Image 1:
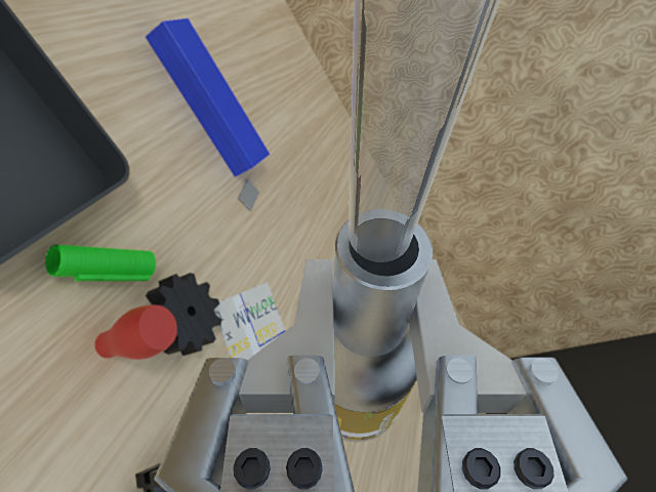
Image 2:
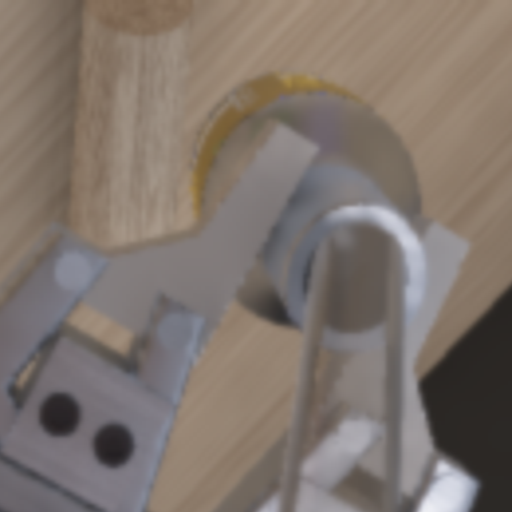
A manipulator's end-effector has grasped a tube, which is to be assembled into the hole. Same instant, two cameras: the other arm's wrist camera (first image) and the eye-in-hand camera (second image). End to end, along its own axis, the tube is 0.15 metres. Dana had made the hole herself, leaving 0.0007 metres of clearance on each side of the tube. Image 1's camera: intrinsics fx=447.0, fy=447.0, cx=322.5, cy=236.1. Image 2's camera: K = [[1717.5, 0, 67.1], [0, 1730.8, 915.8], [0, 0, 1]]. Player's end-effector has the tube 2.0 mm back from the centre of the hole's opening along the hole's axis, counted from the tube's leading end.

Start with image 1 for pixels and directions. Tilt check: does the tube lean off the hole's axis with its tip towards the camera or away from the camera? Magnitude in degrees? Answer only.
Away, 13°
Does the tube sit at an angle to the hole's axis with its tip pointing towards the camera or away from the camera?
Away
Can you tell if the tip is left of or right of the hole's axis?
Left
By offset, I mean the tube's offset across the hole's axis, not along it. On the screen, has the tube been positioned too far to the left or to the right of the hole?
It has been positioned too far to the left.
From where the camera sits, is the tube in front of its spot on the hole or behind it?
behind
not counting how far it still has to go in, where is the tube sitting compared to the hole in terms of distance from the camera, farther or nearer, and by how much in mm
farther, 1.2 mm
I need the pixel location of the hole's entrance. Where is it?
[383, 245]
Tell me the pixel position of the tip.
[380, 232]
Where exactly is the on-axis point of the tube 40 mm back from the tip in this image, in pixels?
[412, 59]
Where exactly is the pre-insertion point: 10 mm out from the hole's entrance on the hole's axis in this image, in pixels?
[390, 210]
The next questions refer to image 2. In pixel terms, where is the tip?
[358, 268]
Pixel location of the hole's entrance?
[355, 279]
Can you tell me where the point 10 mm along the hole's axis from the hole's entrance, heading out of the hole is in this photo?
[367, 296]
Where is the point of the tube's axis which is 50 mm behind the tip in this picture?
[343, 460]
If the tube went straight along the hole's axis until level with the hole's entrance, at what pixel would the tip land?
[356, 265]
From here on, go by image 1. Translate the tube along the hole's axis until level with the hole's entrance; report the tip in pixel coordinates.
[378, 239]
